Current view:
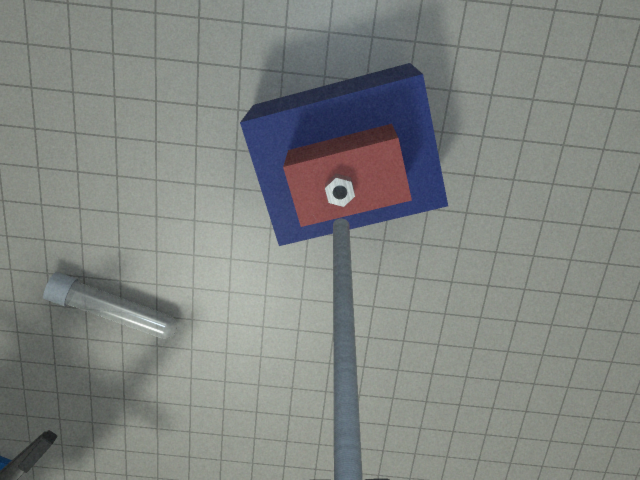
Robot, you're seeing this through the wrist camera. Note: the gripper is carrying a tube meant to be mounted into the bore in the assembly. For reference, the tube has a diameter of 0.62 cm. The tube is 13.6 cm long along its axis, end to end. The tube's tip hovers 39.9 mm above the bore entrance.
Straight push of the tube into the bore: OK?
No. Tilt the tube's rear end 9° toward the viewer, pivoting on its tip. Then push it straight in.
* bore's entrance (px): (339, 192)
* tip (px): (341, 225)
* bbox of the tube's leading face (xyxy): [332, 218, 349, 232]
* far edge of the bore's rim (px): (340, 199)
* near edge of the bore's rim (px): (339, 185)
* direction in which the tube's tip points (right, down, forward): [0.02, -0.53, 0.85]
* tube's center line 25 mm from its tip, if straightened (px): (341, 253)
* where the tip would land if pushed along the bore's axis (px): (340, 192)
